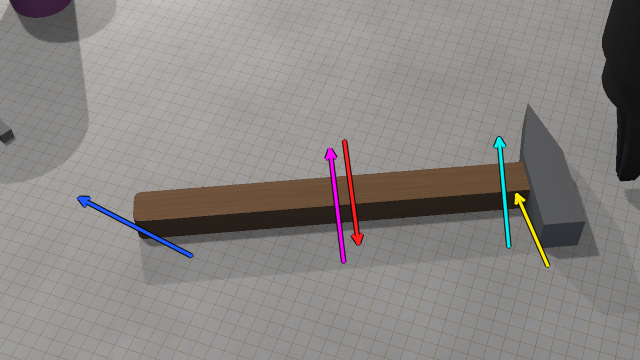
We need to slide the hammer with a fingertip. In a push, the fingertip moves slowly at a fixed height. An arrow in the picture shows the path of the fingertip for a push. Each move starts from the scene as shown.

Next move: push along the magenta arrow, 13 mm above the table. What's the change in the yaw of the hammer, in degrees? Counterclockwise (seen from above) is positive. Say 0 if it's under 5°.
-24

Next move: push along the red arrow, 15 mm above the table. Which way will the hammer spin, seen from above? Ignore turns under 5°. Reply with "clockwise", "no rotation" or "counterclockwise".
counterclockwise

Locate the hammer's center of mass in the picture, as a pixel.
[515, 186]
